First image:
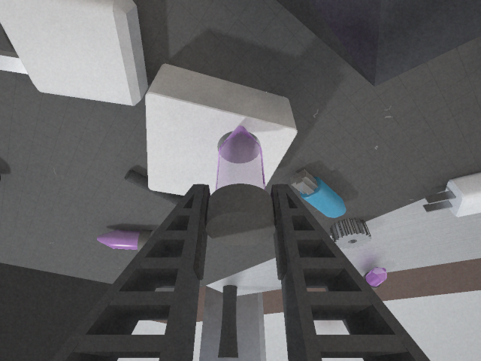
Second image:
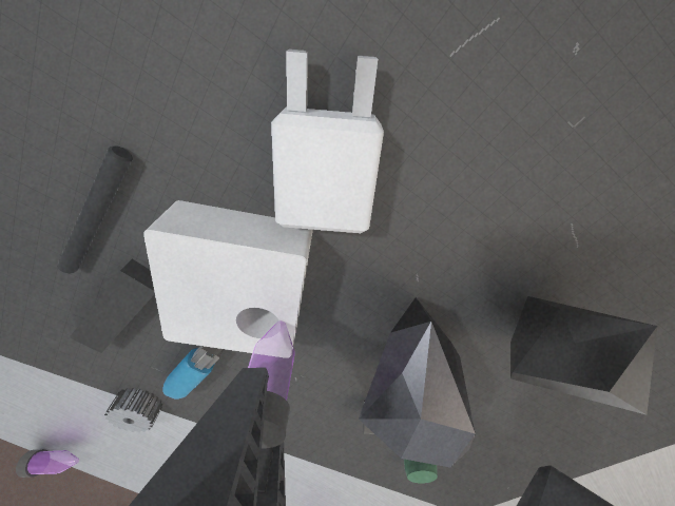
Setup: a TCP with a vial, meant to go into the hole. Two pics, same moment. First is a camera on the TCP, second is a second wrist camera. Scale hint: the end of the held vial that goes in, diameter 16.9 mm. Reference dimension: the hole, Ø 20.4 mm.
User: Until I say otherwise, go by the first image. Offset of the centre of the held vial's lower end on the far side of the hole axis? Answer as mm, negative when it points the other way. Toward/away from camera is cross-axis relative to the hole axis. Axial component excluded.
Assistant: -10.6
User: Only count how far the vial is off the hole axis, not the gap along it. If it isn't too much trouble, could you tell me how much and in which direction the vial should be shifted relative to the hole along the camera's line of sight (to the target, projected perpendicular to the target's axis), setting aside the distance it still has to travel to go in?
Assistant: 10.6 mm away from the camera
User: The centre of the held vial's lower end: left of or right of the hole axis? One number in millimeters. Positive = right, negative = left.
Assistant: 0.6
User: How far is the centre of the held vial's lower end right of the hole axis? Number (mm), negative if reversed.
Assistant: 0.6
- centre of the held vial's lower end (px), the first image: (240, 129)
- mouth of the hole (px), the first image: (239, 148)
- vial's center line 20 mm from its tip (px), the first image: (240, 162)
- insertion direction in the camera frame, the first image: [0.00, -0.76, 0.65]
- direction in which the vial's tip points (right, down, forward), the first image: [0.00, -0.76, 0.65]
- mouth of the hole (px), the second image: (258, 323)
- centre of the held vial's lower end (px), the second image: (281, 323)
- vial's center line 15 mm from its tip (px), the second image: (274, 351)
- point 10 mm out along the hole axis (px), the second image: (252, 341)
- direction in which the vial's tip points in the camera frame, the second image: [0.03, -0.57, 0.82]
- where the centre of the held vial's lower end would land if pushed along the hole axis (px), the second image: (281, 323)
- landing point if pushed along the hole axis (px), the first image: (240, 129)
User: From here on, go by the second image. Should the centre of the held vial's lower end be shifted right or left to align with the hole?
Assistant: left
